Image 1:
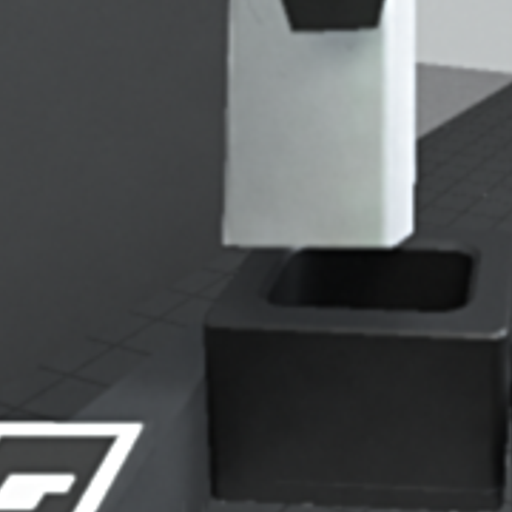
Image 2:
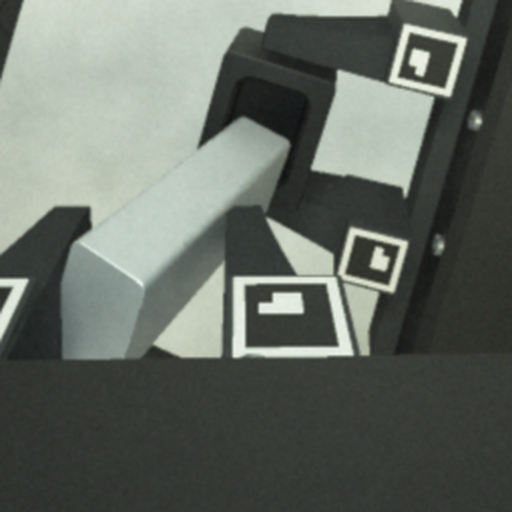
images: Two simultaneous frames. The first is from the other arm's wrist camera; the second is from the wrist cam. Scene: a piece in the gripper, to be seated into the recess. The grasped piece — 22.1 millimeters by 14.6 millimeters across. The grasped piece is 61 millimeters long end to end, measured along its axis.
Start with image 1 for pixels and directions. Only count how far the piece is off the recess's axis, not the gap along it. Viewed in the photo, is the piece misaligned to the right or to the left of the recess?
Left

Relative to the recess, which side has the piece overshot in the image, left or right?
Left

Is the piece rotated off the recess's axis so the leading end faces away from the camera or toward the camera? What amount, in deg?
Toward, 17 degrees

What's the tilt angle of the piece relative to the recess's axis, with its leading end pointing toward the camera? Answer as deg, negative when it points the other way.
+17

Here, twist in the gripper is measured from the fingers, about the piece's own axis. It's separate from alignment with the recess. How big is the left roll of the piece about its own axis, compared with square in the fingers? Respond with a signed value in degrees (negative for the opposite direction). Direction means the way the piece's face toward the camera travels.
+18
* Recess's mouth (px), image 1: (374, 270)
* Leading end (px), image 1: (322, 237)
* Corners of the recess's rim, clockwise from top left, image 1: (297, 237), (475, 244), (464, 309), (258, 301)
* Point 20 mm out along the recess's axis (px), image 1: (374, 126)
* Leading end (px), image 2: (251, 166)
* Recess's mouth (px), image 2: (261, 133)
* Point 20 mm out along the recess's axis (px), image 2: (249, 171)
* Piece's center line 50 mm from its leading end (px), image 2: (133, 279)
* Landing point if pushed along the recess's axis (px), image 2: (254, 158)
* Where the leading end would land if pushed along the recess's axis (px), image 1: (322, 269)
